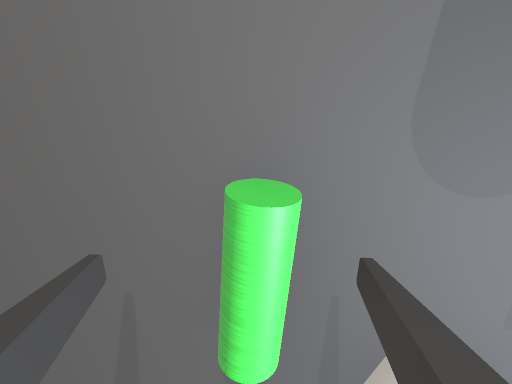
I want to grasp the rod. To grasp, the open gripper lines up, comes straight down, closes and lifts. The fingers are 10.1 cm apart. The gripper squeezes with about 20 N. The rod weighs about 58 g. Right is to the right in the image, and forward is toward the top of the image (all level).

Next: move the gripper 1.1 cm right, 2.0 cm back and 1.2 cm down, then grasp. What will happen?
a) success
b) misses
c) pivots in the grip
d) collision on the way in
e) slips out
a
